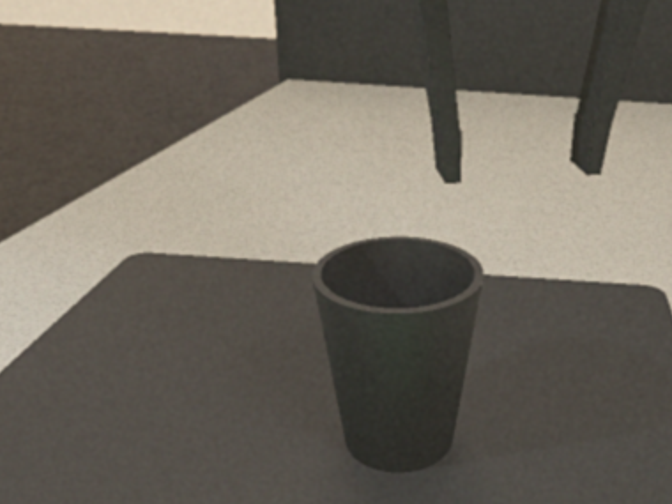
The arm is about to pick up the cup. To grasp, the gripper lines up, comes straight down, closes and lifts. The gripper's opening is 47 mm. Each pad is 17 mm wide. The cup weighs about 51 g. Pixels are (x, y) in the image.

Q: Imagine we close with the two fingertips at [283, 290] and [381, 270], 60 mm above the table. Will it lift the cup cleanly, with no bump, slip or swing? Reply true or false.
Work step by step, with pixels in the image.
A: Way in: clear.
Between the pads: nothing. They close 2 mm to the side of it.
Answer: false
